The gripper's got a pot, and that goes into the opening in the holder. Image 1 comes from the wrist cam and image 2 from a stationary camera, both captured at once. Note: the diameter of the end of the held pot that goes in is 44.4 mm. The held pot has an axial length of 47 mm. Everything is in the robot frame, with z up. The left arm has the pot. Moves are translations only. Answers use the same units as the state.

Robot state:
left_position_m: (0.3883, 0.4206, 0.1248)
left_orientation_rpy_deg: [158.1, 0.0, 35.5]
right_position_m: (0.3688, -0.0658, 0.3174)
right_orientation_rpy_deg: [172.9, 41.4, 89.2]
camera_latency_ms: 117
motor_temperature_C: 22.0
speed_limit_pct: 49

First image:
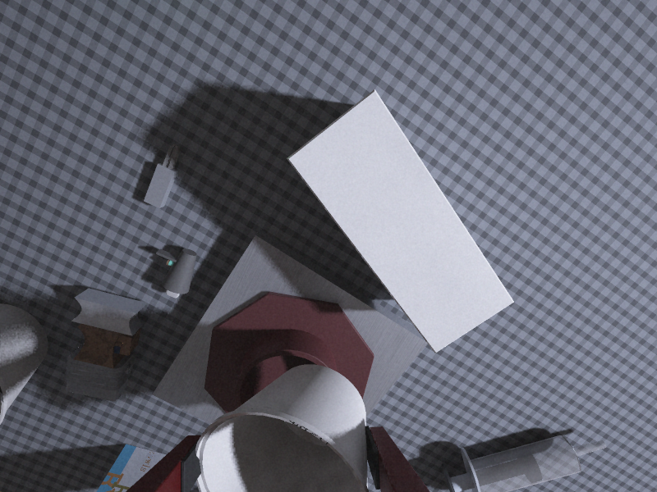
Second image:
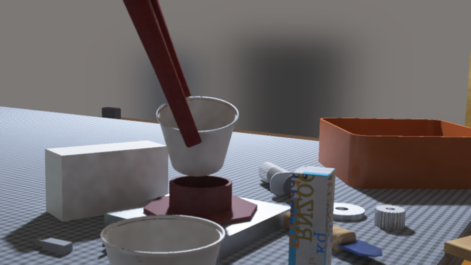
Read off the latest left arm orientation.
[158.1, 0.0, 35.5]

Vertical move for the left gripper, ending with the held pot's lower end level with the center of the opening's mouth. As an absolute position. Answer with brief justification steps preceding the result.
Now at (0.3883, 0.4206, 0.1248)
Move by (0.0000, 0.0000, -0.0126)
x: 0.3883 + 0.0000 = 0.3883
y: 0.4206 + 0.0000 = 0.4206
z: 0.1248 - 0.0126 = 0.1122
=> (0.3883, 0.4206, 0.1122)

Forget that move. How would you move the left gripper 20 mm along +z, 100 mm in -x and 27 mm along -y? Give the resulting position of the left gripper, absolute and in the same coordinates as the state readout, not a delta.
(0.2883, 0.3936, 0.1448)
